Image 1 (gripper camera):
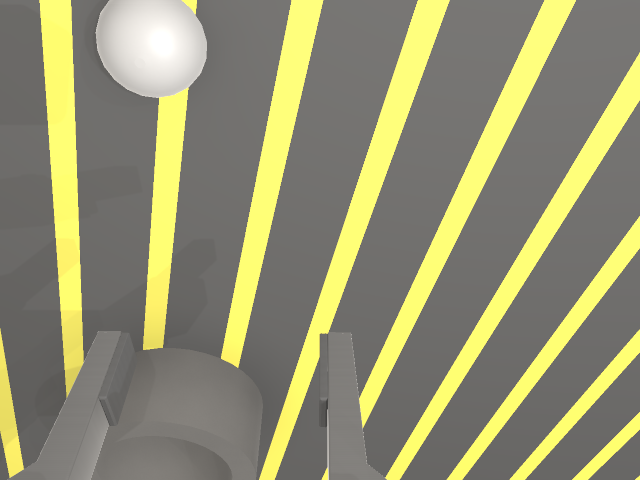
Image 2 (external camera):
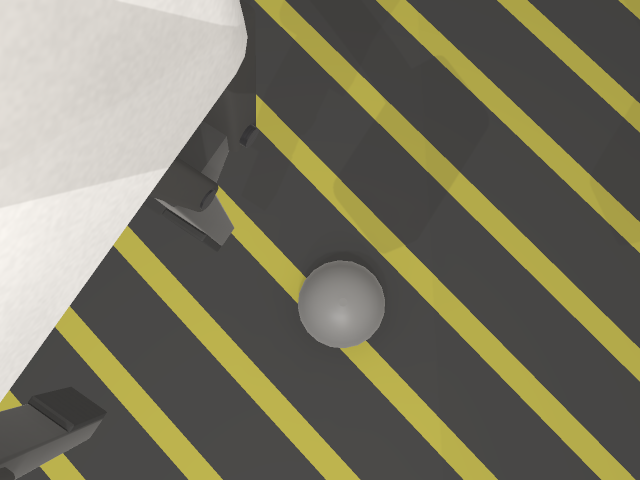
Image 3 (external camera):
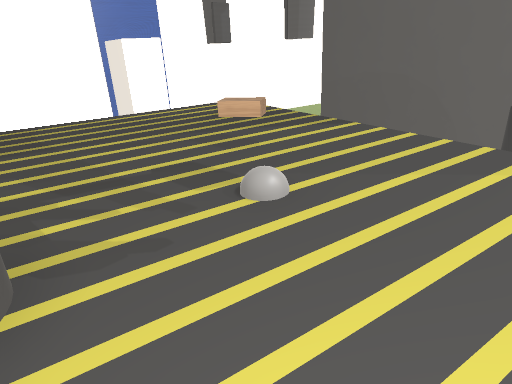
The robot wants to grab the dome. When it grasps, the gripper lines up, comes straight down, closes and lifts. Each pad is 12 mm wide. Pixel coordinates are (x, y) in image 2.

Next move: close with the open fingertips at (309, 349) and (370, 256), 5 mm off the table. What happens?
It's held firmly, and lifts cleanly.

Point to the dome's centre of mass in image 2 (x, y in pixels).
(341, 303)
